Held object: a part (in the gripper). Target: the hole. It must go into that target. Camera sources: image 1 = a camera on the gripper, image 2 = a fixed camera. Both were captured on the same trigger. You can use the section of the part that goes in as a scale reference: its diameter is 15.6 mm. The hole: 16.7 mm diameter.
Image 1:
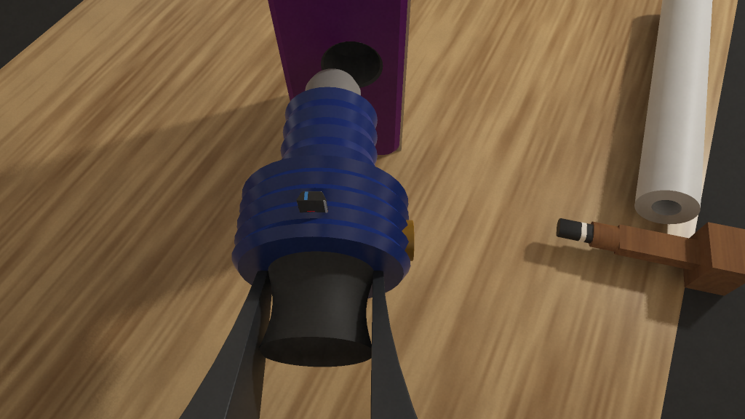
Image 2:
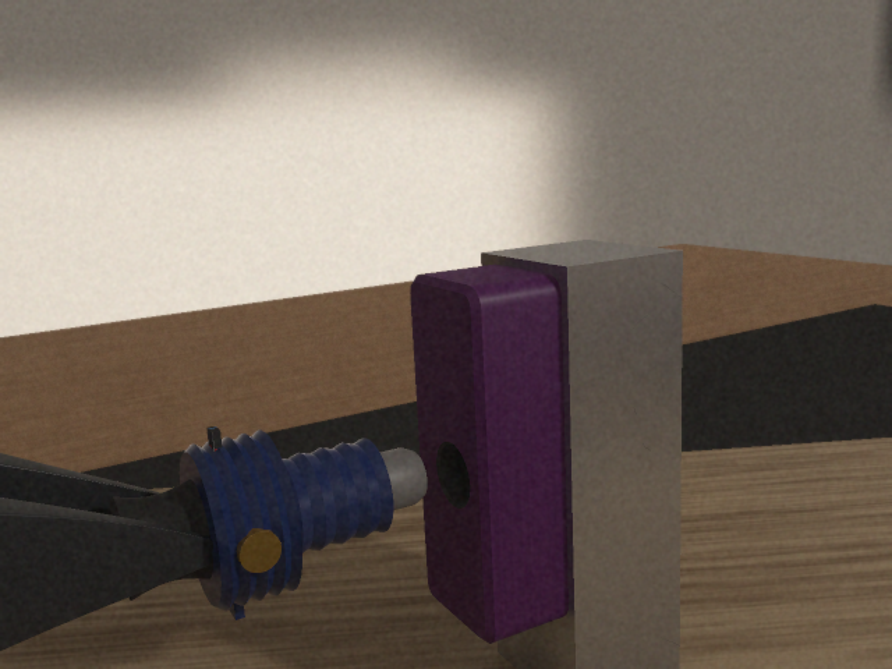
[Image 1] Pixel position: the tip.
x=333, y=85
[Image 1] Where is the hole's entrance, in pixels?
x=351, y=66
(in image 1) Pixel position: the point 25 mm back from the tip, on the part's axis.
x=329, y=156
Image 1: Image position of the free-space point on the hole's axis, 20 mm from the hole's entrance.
x=349, y=118
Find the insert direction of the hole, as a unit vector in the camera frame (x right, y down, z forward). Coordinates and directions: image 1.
[0.00, -0.86, 0.51]
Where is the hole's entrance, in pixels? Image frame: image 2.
x=452, y=475
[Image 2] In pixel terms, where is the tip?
x=416, y=473
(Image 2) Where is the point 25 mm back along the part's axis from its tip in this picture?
x=329, y=495
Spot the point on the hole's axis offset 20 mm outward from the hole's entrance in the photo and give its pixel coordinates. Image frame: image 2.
x=385, y=492
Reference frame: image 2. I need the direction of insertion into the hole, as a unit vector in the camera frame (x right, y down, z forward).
[0.87, -0.15, 0.47]
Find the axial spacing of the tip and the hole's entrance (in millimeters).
8 mm
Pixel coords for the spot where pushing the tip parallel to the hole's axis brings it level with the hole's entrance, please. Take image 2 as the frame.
x=443, y=467
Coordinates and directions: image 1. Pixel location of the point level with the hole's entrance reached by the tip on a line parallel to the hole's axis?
x=334, y=64
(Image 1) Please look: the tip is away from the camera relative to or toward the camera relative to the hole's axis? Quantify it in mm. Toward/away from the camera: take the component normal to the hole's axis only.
0 mm
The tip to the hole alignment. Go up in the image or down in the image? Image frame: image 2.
down
